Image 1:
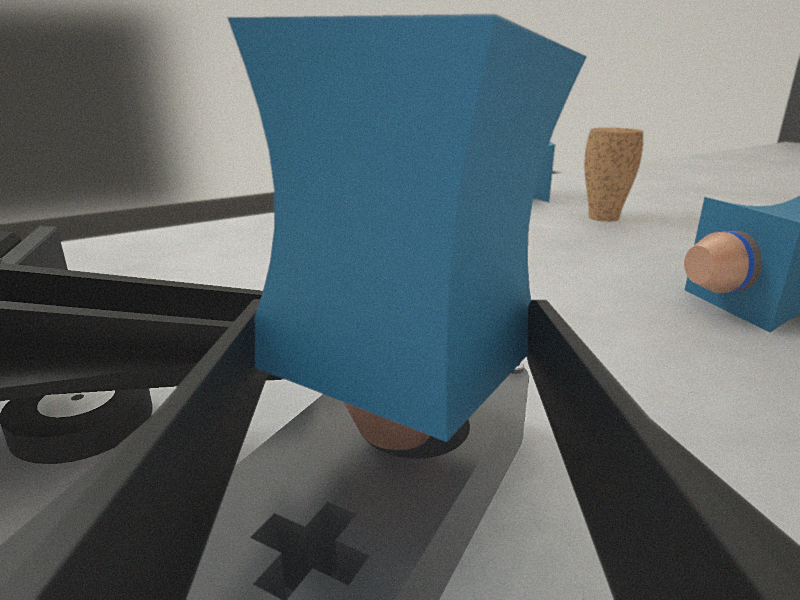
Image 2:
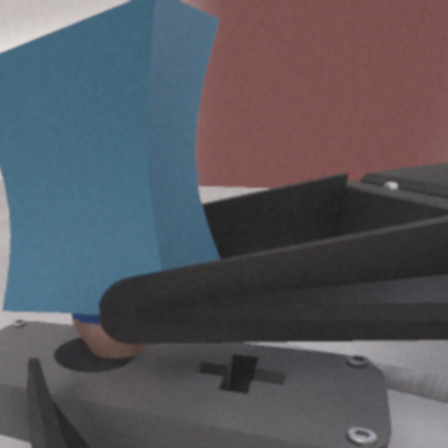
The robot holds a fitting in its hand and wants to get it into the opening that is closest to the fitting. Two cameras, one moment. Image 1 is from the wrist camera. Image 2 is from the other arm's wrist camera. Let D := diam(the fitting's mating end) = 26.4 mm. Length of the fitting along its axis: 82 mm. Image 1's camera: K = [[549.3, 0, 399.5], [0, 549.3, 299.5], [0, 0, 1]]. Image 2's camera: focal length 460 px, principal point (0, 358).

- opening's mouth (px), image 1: (415, 423)
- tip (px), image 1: (394, 428)
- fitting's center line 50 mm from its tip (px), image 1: (411, 213)
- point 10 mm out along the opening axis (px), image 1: (415, 387)
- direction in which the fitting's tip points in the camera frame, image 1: [-0.07, 0.94, 0.34]
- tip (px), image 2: (118, 347)
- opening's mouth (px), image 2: (94, 352)
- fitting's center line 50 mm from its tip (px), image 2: (102, 179)
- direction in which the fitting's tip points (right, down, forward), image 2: [0.19, 0.91, 0.37]
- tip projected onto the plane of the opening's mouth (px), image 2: (119, 357)
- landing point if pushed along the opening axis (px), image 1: (394, 441)
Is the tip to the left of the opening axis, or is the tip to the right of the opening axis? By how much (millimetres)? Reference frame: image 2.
right, 7.7 mm
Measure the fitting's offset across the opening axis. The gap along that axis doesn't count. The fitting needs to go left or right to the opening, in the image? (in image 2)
Left
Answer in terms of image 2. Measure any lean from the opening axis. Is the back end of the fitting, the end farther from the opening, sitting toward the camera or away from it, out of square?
Away from it
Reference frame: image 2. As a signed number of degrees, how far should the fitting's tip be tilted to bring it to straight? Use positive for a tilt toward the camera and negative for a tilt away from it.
-4°
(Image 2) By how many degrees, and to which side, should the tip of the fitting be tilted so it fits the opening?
3° to the left
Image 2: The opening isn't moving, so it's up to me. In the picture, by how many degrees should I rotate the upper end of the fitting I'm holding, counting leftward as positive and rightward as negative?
-3°
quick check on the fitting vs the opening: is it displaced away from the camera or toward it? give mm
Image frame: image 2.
toward the camera, 4.1 mm
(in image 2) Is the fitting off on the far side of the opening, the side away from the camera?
No
